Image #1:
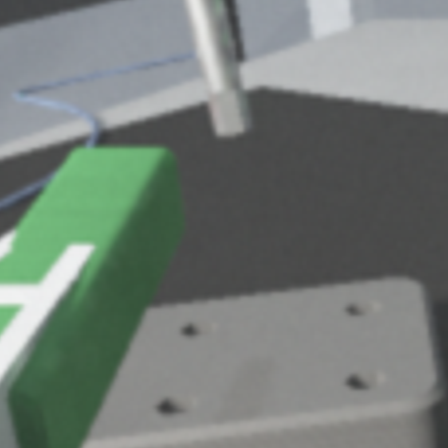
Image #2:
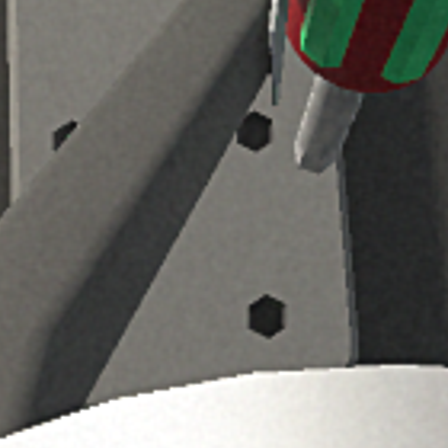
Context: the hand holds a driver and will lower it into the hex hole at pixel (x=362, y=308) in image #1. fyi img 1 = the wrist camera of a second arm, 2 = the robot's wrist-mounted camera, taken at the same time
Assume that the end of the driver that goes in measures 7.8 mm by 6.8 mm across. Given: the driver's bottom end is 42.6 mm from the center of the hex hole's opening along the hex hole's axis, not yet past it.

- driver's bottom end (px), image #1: (235, 131)
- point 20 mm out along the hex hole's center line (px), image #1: (351, 225)
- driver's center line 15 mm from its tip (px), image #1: (219, 64)
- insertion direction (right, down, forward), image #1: [0.09, 0.94, 0.33]
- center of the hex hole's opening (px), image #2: (267, 316)
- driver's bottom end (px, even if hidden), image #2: (314, 153)
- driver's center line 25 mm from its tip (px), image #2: (331, 109)
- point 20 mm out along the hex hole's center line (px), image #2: (276, 303)
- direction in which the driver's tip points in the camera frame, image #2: [-0.16, 0.39, 0.91]
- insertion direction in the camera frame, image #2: [-0.16, 0.32, 0.93]
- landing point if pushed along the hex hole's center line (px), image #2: (290, 199)
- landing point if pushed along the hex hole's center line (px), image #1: (264, 309)
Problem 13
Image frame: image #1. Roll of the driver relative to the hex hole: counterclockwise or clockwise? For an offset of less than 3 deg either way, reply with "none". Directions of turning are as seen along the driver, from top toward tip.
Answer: counterclockwise
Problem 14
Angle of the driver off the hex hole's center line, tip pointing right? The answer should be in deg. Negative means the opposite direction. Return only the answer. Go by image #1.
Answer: 4
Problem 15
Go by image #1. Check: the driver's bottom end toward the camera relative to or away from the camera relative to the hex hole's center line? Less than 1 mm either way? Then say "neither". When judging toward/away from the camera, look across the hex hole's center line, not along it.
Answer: away
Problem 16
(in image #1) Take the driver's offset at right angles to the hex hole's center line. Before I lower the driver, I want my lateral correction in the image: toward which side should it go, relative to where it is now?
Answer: The right.
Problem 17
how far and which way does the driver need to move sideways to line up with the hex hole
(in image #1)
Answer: 21.8 mm right
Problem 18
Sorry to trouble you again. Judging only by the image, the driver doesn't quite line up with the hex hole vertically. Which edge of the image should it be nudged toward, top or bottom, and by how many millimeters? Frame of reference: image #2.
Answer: Bottom, 22.8 mm
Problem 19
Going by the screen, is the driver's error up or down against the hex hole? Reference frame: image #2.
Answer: The error is up on the screen.
